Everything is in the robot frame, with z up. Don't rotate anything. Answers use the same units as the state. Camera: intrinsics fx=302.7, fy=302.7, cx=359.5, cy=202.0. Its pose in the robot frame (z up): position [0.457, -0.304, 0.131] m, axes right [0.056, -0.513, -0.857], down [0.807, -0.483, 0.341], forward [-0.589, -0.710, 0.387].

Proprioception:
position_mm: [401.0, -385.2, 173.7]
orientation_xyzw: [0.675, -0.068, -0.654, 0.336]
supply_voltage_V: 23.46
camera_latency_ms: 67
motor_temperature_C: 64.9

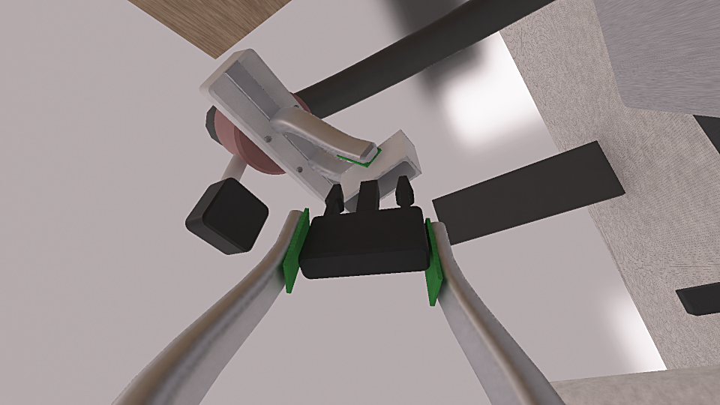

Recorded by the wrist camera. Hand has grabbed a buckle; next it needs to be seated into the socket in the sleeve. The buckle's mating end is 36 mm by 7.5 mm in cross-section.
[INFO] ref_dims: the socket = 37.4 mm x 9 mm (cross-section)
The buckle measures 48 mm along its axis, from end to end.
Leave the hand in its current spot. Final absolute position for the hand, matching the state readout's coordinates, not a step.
[401.0, -385.2, 173.7]
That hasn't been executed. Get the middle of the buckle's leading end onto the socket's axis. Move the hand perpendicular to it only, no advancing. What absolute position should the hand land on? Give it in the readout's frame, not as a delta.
[402.7, -390.6, 172.9]
